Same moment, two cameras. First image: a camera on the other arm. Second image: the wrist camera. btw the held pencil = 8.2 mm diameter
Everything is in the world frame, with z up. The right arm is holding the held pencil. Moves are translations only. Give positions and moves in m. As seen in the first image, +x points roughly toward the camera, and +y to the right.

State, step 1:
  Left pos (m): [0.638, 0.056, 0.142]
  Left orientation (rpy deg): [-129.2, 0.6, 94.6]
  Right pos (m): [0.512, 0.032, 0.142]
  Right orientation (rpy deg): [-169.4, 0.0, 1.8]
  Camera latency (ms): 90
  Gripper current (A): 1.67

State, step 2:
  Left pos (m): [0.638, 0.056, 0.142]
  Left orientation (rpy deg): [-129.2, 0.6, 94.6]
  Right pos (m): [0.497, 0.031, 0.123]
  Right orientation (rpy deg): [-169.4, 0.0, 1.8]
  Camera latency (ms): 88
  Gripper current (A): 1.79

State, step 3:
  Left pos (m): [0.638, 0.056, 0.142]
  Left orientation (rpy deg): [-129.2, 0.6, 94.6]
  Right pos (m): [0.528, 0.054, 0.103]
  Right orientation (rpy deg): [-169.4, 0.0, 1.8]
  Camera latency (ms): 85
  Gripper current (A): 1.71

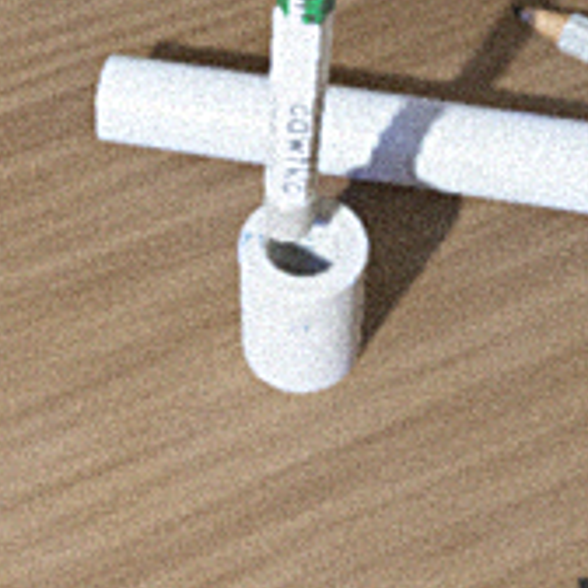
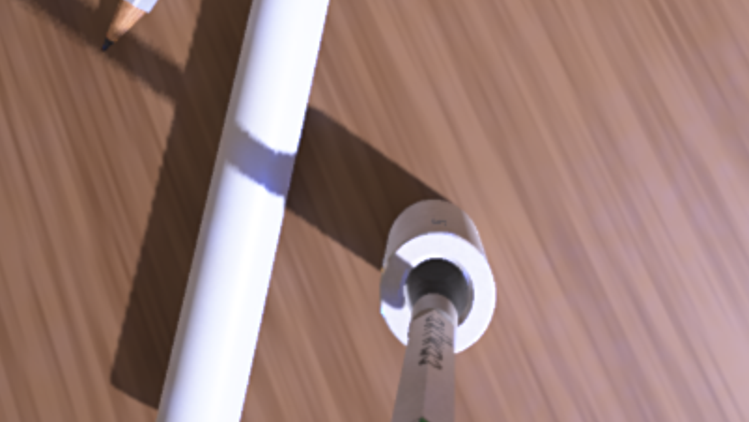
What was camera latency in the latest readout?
85 ms
